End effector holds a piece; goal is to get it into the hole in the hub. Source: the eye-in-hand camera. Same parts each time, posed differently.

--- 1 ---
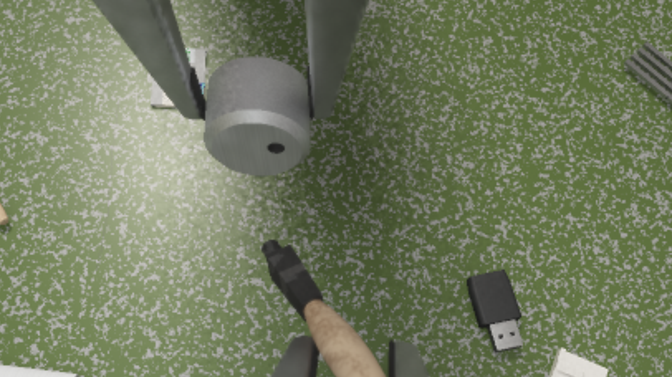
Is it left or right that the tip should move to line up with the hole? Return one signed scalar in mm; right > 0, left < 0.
1
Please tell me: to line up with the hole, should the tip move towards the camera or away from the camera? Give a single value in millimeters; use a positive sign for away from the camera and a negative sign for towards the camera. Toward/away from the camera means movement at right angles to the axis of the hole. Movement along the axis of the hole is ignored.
6
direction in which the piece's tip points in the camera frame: [-0.47, -0.64, 0.61]

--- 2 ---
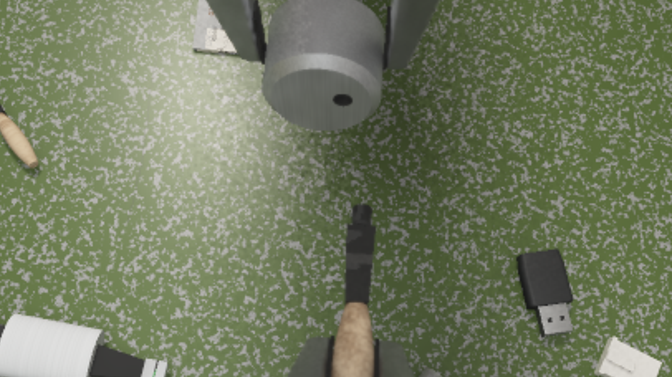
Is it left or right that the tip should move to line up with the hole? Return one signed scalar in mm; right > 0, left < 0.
-5
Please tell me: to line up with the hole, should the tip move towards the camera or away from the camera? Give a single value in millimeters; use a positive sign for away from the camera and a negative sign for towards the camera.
-1
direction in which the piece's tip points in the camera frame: [0.06, -0.95, 0.32]

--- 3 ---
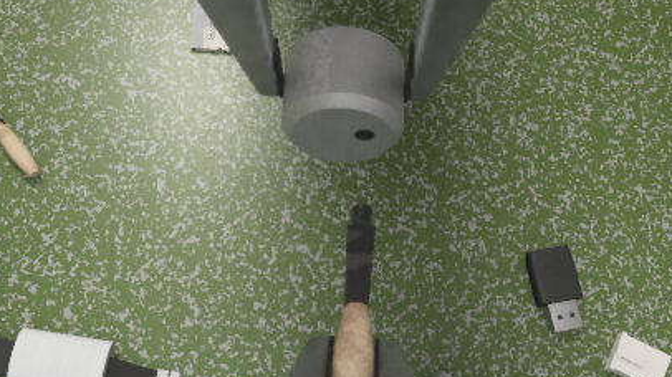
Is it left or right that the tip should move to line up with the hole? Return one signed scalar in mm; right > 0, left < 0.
0
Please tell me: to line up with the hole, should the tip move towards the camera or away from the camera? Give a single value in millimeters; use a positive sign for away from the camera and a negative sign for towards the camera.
0
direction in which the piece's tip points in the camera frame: [0.06, -0.95, 0.32]

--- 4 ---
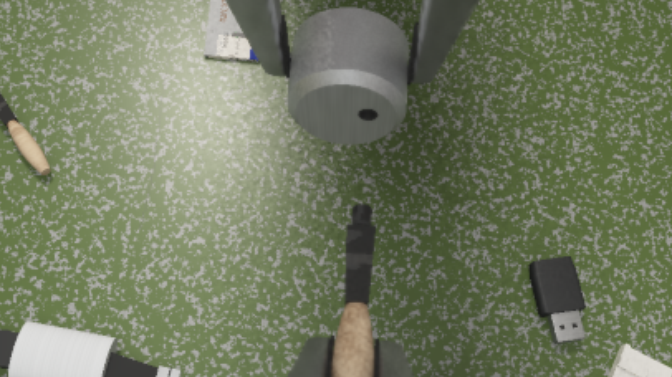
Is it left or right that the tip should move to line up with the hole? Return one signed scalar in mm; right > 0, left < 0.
0
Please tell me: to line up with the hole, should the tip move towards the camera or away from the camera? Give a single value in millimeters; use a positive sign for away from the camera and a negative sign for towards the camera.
0
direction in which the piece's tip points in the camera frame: [0.06, -0.95, 0.32]

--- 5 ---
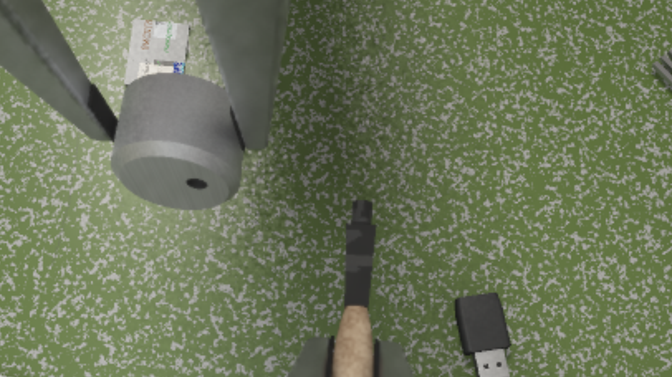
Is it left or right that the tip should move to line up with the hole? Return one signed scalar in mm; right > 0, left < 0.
-31
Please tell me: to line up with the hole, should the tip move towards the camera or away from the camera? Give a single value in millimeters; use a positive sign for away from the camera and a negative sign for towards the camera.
5
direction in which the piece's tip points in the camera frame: [0.06, -0.98, 0.17]

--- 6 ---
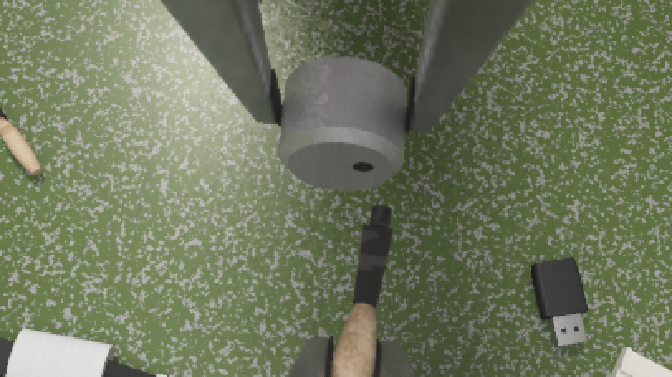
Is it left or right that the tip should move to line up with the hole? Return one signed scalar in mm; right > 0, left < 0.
-4
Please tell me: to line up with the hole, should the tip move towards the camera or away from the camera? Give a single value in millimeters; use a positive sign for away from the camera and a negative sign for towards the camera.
-1
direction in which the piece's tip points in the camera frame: [0.18, -0.94, 0.29]

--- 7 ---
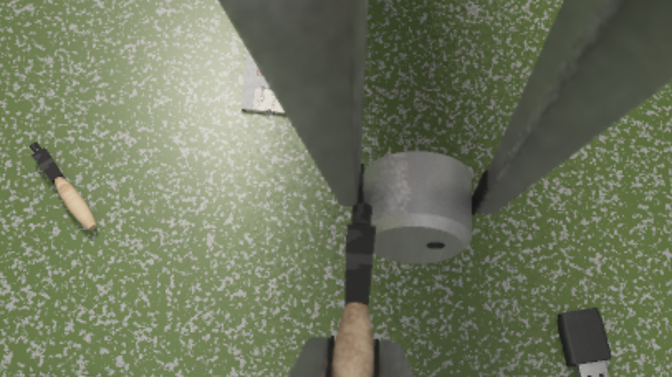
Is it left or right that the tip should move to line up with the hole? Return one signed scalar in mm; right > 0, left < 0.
15
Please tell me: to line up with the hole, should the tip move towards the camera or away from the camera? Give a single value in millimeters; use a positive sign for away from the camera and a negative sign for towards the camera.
20
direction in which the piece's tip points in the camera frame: [0.06, -0.95, 0.29]

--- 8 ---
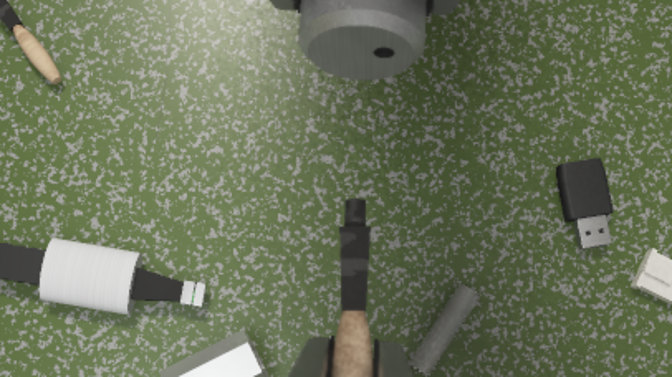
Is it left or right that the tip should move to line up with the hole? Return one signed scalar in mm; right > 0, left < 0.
4
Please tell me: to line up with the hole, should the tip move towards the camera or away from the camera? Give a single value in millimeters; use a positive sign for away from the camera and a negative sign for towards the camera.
4
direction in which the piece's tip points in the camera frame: [0.02, -1.00, 0.01]
